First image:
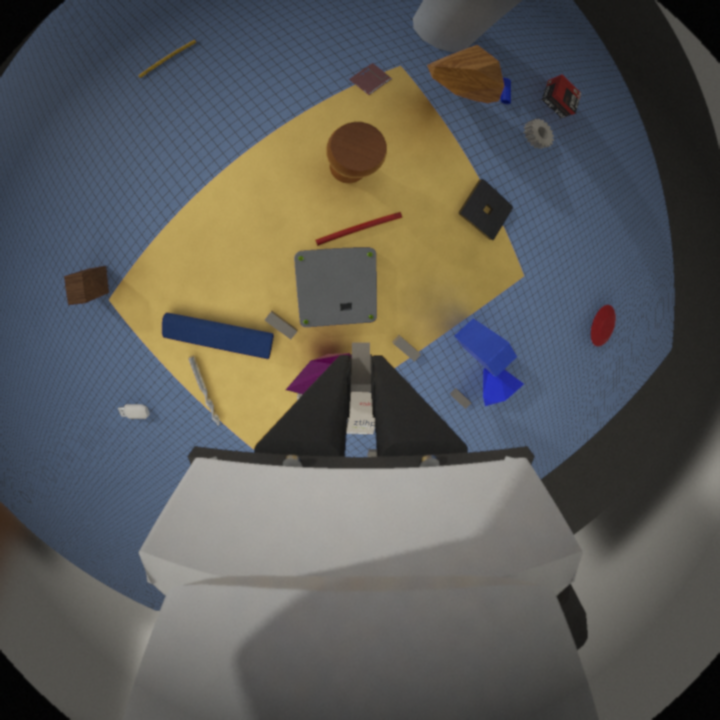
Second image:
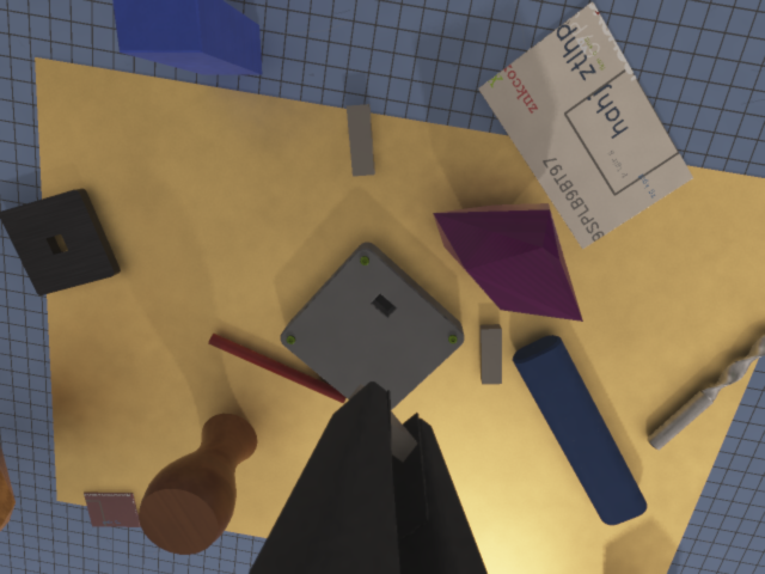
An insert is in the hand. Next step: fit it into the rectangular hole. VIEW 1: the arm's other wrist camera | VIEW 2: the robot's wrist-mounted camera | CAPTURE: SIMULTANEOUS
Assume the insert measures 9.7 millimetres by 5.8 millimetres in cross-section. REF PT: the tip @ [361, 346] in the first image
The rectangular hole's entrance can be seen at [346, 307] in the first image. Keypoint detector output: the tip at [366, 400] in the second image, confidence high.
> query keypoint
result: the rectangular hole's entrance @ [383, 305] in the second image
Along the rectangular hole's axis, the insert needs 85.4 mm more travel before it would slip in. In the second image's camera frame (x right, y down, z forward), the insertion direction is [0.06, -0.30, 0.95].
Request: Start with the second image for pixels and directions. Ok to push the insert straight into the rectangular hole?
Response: No. Tilt the insert's back end 17.8° to the left and 13.1° further from the camera, pivoting on its tip. Then slide it straight in.

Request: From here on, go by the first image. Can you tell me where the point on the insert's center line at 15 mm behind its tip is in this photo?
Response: [361, 366]

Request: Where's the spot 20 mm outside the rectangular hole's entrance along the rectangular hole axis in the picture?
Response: [348, 313]

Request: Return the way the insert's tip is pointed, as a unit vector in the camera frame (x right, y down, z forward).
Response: [0.00, -0.72, 0.70]

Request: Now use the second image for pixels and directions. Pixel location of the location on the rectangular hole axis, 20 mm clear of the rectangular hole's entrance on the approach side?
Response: [380, 321]

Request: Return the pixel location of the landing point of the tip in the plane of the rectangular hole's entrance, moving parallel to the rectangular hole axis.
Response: [383, 305]

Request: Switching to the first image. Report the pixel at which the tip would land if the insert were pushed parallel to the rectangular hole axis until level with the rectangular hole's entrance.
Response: [346, 307]

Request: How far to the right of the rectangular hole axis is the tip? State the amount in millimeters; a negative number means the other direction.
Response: 0.0

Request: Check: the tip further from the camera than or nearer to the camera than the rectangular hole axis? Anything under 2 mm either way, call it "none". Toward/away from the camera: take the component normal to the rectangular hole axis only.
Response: none
